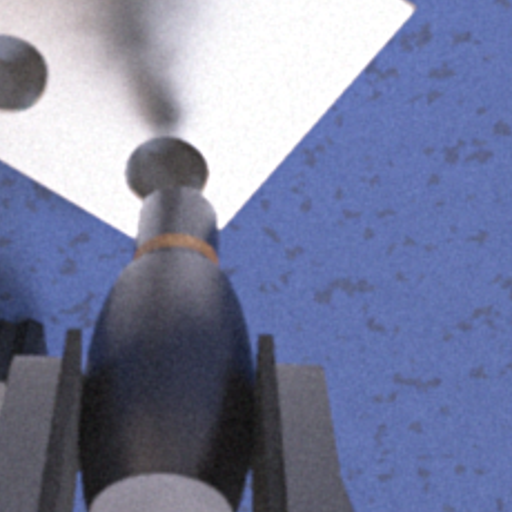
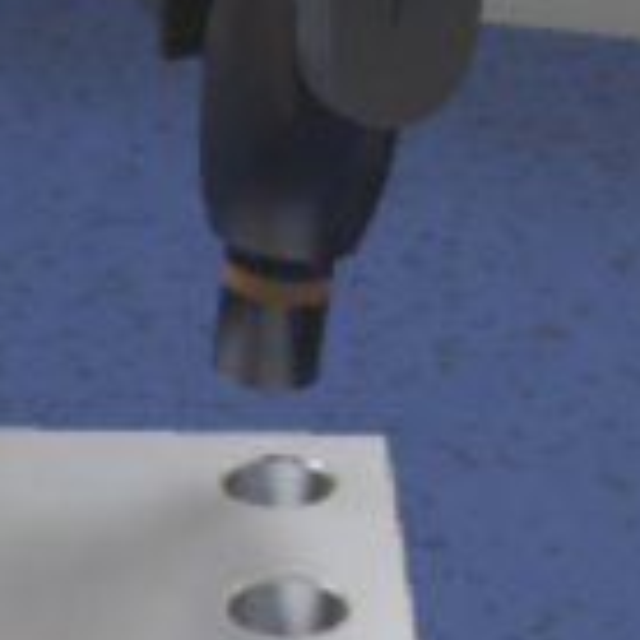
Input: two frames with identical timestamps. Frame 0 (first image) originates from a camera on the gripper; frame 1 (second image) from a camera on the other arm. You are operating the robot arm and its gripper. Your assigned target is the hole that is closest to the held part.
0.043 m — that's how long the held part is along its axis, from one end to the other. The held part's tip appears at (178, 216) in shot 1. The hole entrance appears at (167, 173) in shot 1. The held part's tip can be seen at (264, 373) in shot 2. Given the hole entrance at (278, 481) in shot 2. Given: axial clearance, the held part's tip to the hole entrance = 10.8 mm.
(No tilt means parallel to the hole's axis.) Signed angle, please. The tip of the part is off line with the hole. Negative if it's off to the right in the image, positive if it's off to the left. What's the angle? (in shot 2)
7°
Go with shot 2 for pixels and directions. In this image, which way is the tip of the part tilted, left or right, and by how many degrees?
Left, 7 degrees
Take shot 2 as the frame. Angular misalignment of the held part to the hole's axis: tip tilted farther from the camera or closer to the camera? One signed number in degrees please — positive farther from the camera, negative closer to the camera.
-4
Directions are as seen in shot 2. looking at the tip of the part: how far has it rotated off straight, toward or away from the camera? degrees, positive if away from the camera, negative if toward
-4°
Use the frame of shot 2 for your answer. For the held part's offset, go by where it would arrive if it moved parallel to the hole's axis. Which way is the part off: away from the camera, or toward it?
away
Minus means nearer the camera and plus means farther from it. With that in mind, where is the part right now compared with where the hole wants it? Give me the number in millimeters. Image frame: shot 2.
+1.0 mm
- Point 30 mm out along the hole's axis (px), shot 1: (158, 320)
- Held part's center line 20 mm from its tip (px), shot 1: (171, 337)
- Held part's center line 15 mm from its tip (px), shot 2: (285, 219)
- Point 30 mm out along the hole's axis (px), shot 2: (285, 181)
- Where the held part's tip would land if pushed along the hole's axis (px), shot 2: (261, 476)
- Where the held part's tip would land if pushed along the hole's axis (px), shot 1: (180, 169)
